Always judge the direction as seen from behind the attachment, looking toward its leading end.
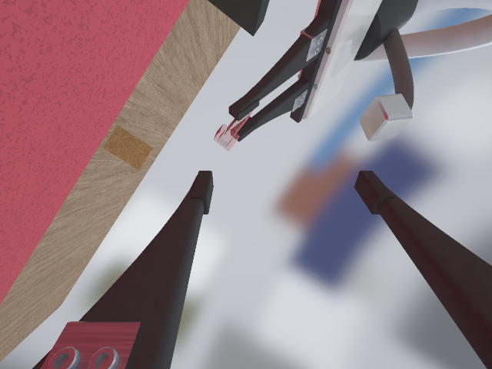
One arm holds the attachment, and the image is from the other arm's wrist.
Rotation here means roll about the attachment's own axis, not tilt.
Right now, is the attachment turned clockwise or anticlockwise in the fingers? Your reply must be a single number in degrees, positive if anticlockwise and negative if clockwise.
20
